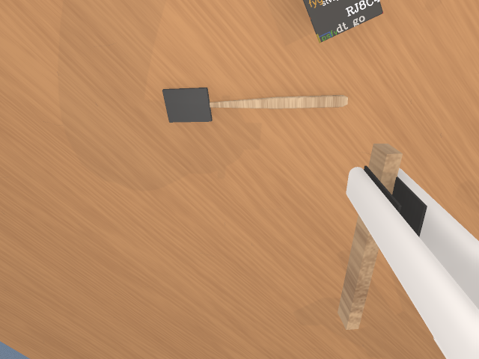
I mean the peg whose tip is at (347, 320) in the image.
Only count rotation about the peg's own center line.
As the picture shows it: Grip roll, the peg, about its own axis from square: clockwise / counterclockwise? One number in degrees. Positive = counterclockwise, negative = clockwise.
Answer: 7
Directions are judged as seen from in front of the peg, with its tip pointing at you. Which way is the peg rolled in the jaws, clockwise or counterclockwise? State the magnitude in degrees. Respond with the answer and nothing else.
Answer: Clockwise, 7 deg
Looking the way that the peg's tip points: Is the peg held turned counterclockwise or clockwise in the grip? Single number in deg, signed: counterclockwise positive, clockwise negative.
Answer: 7
